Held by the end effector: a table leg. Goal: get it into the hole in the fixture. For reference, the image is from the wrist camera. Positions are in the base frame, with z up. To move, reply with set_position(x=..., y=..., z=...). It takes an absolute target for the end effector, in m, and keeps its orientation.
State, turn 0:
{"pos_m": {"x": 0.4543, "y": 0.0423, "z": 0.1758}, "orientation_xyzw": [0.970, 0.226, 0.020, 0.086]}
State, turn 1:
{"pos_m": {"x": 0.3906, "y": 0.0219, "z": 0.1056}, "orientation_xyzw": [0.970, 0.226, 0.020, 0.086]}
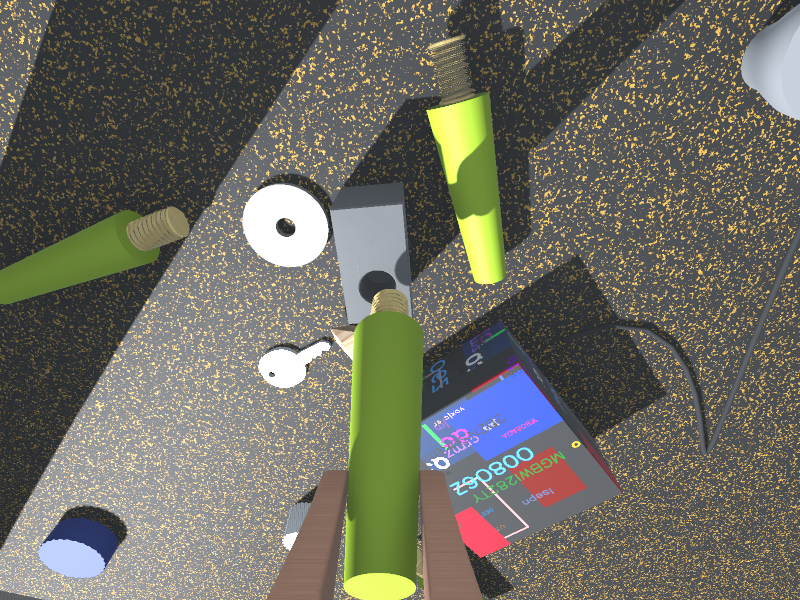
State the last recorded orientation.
[0.970, 0.226, 0.020, 0.086]
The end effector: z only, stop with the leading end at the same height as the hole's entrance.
set_position(x=0.3906, y=0.0219, z=0.0943)
